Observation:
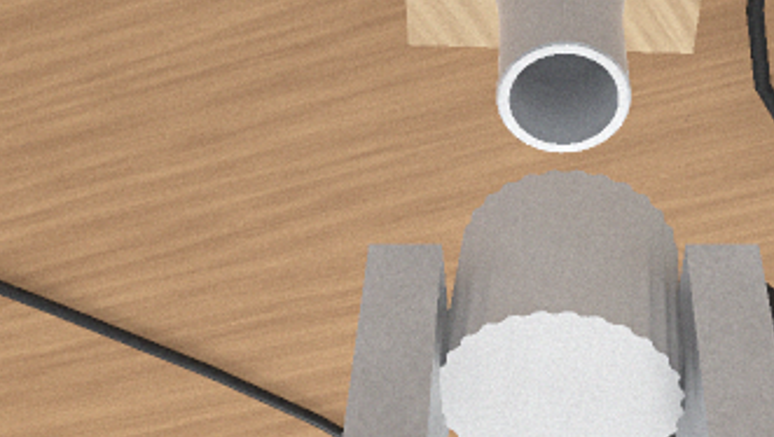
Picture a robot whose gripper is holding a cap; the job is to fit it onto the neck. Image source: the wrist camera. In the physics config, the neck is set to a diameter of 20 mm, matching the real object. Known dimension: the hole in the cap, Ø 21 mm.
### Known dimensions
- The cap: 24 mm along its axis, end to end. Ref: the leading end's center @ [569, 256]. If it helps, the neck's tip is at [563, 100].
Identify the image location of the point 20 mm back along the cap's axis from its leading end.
[560, 374]
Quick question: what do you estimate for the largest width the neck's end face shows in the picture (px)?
134 px
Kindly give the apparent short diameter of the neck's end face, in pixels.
111 px
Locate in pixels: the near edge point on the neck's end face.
[562, 42]
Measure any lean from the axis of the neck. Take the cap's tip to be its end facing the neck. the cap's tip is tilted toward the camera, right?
no
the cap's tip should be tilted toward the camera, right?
yes
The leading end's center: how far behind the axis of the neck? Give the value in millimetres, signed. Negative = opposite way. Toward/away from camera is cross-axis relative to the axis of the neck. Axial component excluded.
0
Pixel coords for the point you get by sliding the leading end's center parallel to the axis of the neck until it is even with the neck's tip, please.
[563, 100]
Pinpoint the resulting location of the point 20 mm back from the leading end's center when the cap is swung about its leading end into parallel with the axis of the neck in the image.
[573, 378]
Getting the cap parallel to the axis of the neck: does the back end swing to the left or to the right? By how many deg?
Right, 3.8°
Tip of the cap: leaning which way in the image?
Right
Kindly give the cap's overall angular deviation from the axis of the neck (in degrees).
4.1°
